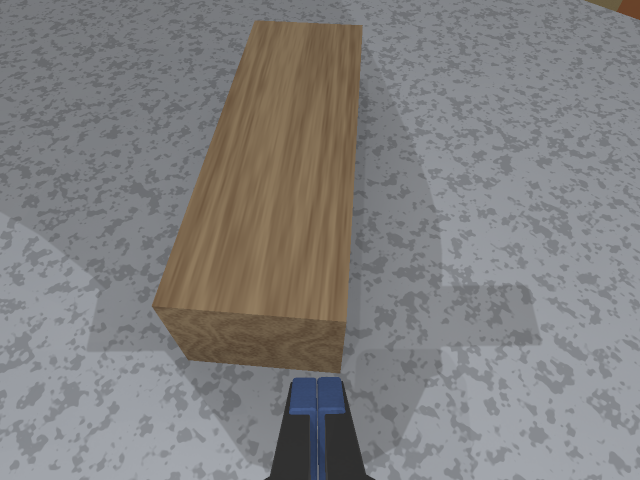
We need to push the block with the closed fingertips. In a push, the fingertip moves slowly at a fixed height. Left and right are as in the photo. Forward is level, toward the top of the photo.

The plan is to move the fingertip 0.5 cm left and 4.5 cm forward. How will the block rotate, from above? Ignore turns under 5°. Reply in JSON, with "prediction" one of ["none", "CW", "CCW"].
{"prediction": "none"}

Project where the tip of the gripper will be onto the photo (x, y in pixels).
[303, 281]

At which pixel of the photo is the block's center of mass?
[289, 165]

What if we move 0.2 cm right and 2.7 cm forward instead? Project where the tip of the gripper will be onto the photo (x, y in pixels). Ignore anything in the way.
[323, 327]

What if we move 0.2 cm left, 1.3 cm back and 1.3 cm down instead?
[310, 466]

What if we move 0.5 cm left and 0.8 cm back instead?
[298, 438]

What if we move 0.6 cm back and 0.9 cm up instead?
[317, 424]
